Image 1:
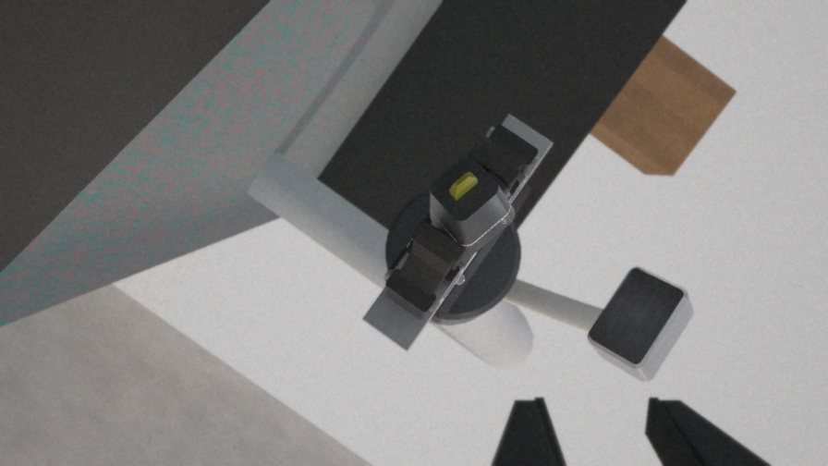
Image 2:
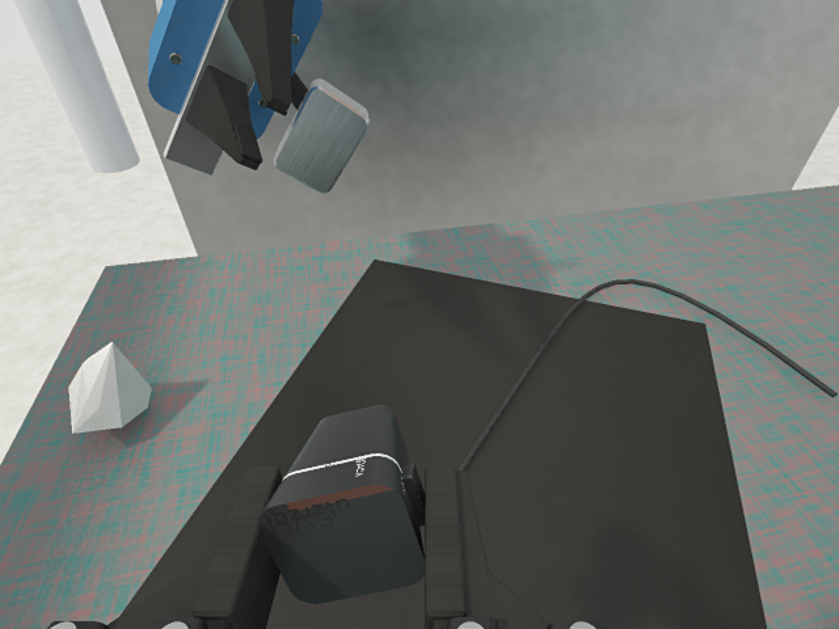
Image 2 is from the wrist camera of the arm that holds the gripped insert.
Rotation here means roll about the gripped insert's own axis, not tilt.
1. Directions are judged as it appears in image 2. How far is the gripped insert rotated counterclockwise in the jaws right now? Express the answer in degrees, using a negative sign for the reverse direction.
15
